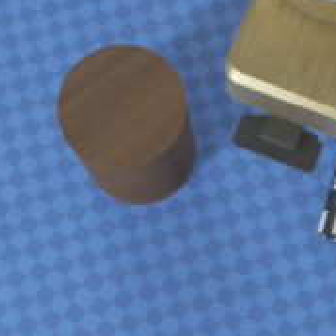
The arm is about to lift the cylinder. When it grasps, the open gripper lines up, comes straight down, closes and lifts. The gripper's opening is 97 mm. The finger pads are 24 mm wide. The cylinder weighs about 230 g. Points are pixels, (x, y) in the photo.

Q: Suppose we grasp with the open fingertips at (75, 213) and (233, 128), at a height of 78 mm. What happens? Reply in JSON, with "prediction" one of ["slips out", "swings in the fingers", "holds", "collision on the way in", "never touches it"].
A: {"prediction": "slips out"}
